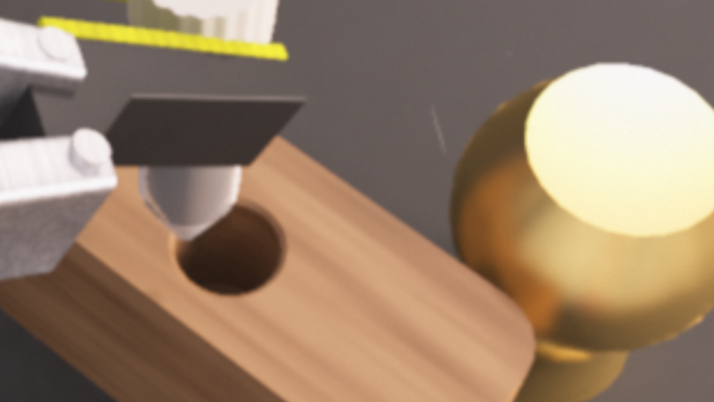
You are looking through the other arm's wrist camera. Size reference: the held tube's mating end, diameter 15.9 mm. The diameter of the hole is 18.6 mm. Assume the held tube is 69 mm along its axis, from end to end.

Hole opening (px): [228, 246]
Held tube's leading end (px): [184, 229]
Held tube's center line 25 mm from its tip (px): [191, 146]
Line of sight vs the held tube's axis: 30.9 deg
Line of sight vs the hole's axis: 30.5 deg
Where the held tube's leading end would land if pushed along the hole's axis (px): [182, 255]
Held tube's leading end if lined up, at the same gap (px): [231, 220]
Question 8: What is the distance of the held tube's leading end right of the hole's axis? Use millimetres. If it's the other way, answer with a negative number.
-7.6
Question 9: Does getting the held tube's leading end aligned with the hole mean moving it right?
Yes
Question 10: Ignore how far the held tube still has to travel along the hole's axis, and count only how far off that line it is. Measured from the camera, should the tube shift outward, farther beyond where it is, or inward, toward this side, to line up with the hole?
Outward
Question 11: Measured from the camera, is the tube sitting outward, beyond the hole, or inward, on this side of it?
Inward
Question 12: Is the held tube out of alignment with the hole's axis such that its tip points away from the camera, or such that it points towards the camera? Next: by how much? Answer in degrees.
0.0 deg
